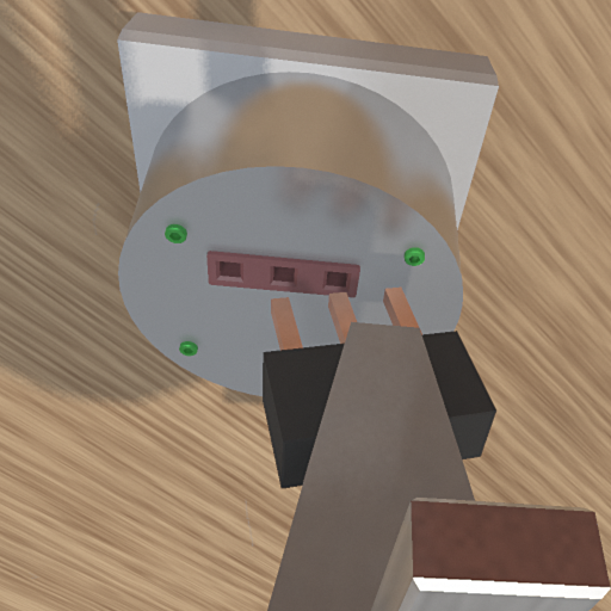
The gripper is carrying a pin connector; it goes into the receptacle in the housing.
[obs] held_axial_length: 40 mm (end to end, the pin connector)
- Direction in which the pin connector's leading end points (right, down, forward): [-0.27, -0.68, 0.68]
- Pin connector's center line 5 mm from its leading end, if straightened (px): (336, 317)

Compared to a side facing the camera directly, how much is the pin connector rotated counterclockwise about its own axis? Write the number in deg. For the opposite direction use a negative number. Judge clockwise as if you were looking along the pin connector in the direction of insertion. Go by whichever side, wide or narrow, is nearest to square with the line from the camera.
-19

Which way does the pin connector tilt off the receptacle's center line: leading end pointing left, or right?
Left

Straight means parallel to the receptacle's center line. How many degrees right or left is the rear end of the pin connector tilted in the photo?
15° right.
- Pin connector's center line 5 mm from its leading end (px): (342, 315)

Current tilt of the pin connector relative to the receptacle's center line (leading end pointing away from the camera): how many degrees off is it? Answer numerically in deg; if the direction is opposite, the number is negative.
7

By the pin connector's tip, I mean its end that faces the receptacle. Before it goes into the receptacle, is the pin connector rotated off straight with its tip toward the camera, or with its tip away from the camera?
It's rotated with its tip away from the camera.
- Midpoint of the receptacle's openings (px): (283, 276)
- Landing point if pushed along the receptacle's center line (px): (339, 257)

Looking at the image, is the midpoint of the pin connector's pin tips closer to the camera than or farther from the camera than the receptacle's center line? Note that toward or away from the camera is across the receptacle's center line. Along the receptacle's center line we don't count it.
Closer

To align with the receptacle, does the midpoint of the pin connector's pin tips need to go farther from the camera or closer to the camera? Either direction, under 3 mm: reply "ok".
Farther
